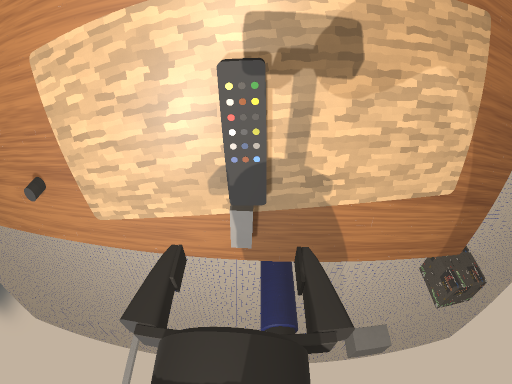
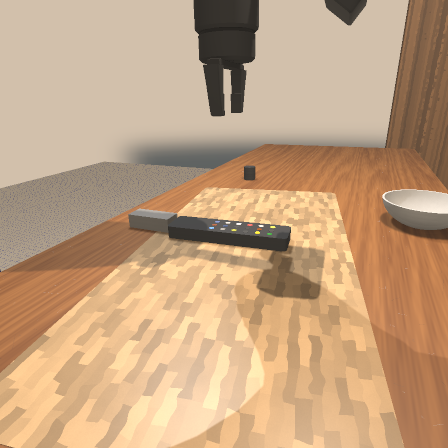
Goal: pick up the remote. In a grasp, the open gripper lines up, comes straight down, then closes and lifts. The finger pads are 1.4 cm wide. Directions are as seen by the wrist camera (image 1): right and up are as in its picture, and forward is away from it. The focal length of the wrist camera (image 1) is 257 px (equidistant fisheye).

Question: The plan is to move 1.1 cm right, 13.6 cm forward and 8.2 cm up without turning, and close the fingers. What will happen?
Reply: A finger hits the remote on the way in.

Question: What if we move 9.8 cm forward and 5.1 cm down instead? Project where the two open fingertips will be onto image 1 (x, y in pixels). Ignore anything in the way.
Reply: (214, 279) and (278, 280)

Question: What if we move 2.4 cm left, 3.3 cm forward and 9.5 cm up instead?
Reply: (167, 109) and (253, 106)

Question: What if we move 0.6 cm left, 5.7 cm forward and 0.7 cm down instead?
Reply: (196, 244) and (276, 245)

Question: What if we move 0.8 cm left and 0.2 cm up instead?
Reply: (172, 248) and (282, 251)
